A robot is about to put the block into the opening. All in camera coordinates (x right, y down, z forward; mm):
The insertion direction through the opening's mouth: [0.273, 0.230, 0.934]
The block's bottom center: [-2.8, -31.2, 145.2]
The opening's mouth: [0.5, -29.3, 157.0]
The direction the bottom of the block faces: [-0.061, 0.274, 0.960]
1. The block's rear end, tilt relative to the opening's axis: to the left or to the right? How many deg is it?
Right, 19.3°
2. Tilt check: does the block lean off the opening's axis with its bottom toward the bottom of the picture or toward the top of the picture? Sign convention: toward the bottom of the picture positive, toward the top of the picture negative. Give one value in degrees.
2.1
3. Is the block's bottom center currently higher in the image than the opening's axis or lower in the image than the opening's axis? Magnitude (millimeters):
Lower, 0.9 mm
